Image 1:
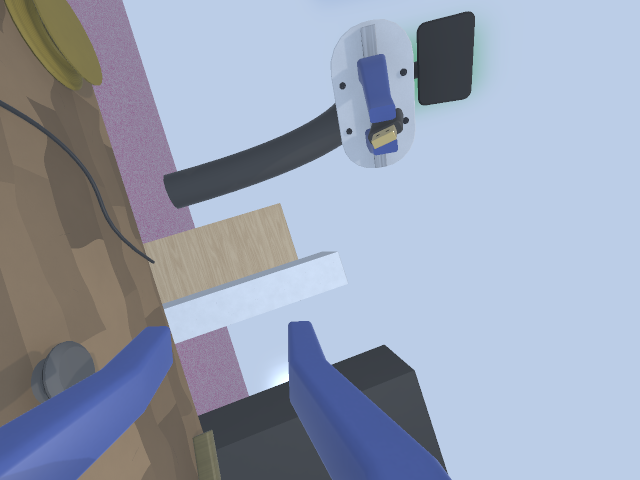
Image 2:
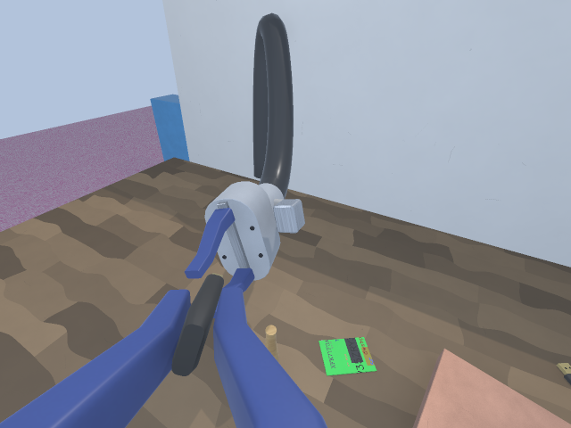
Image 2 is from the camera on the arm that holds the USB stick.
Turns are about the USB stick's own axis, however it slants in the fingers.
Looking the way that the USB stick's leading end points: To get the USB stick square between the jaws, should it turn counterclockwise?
yes

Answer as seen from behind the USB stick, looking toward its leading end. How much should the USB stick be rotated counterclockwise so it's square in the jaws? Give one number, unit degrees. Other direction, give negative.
+18.3
